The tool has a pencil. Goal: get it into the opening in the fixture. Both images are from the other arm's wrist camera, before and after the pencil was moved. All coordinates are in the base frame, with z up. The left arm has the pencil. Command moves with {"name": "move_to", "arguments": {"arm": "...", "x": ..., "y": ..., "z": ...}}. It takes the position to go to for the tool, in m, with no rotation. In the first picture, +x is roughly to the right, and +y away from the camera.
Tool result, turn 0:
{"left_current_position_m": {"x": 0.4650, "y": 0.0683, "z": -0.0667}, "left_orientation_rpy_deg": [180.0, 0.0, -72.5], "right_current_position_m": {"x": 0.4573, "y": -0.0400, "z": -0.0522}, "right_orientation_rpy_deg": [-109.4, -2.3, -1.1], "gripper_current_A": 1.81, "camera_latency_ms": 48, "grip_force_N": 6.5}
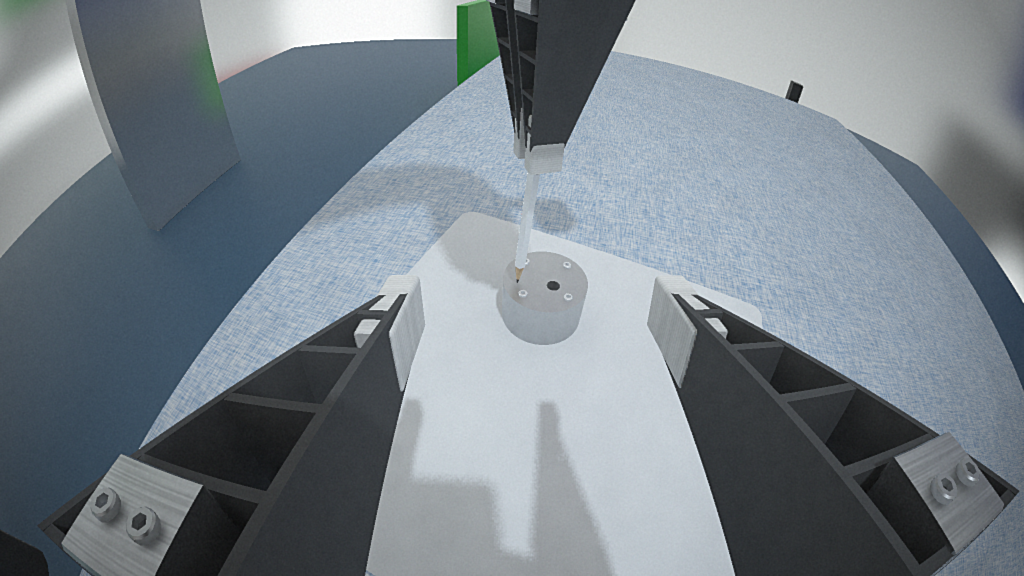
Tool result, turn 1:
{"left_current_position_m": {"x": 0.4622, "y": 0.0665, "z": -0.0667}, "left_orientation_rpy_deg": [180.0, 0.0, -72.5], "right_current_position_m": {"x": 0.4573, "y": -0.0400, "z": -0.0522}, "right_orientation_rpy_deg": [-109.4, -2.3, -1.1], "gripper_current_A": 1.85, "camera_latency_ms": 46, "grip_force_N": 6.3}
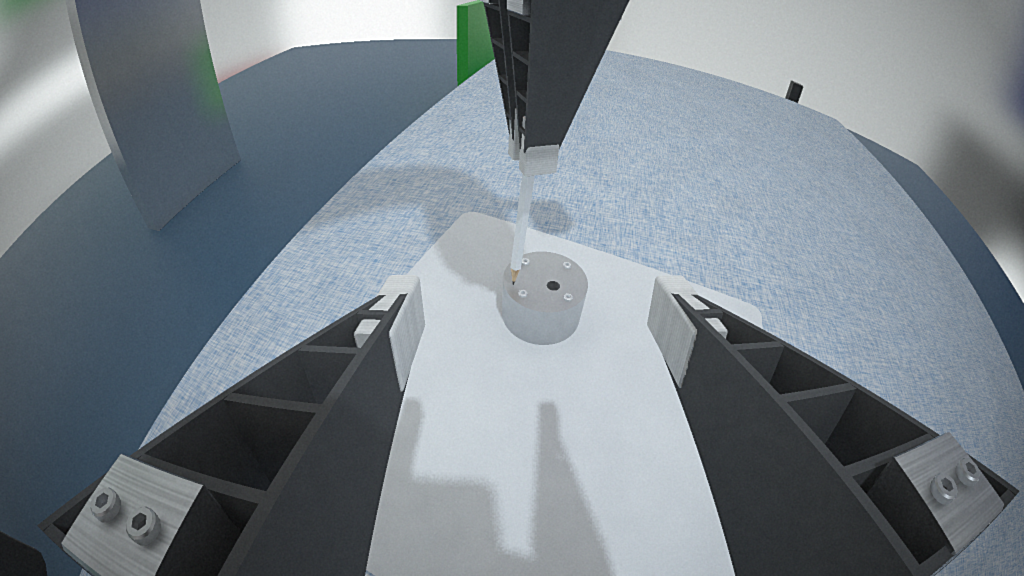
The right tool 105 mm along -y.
{"name": "move_to", "arguments": {"arm": "right", "x": 0.4573, "y": -0.1450, "z": -0.0522}}
